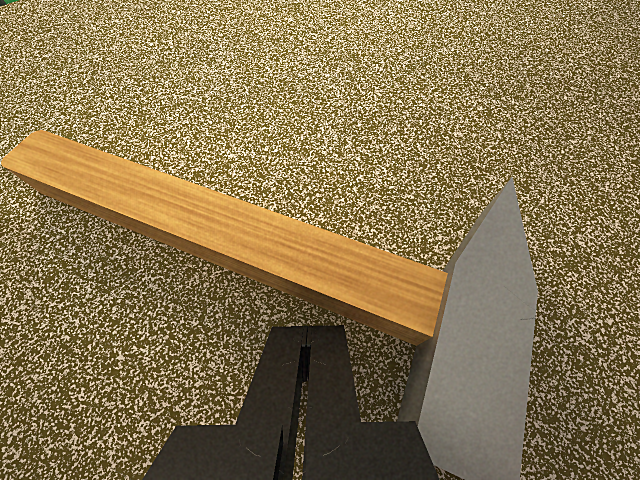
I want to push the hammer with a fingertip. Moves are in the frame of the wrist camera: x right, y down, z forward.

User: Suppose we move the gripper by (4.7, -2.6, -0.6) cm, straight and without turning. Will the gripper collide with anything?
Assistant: Yes.
